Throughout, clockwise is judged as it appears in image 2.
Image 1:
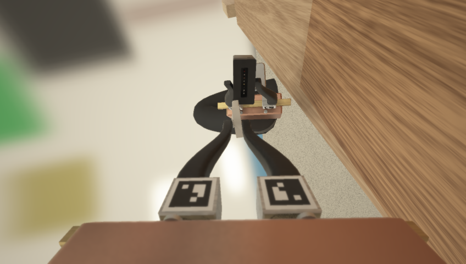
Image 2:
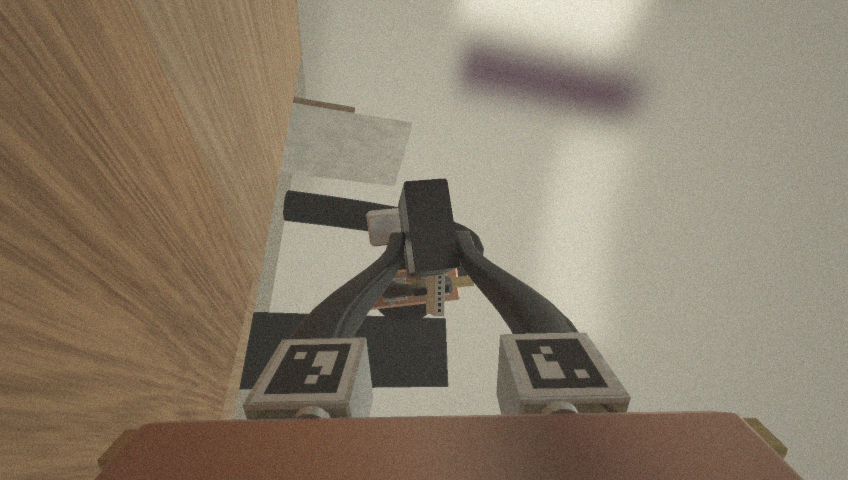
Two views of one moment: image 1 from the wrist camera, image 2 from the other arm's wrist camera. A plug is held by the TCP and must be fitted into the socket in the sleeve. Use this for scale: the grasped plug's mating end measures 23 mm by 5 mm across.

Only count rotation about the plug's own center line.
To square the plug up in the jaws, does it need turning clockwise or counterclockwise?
Counterclockwise
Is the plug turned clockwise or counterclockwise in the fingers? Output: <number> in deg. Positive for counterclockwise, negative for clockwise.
-7.0
